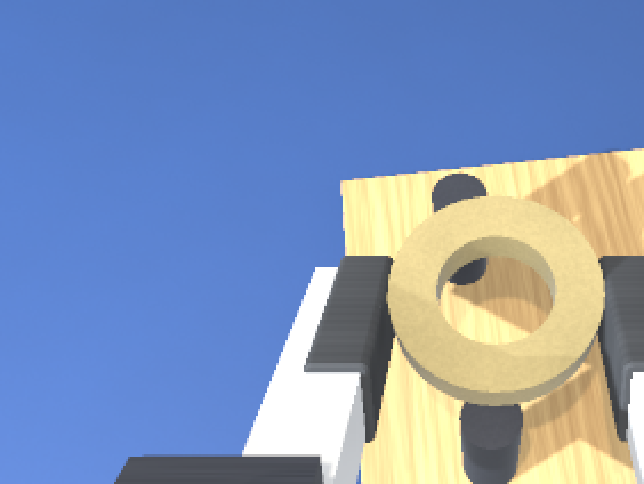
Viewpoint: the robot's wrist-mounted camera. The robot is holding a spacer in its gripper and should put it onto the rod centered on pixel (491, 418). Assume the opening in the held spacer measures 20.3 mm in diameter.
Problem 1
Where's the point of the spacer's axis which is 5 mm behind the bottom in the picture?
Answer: (496, 295)
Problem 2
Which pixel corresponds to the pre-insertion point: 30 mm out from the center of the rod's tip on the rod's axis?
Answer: (493, 347)
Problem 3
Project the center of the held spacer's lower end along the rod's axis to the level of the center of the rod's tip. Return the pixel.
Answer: (496, 308)
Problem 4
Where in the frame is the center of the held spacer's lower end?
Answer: (496, 306)
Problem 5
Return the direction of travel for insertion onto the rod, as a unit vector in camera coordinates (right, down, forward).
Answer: [-0.02, 0.46, 0.89]
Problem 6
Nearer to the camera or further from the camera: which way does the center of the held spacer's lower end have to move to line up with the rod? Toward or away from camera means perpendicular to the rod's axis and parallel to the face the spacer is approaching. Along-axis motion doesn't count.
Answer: nearer
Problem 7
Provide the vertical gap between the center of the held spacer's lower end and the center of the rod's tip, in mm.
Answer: 0.8
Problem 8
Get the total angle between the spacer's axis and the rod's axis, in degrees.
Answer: 2
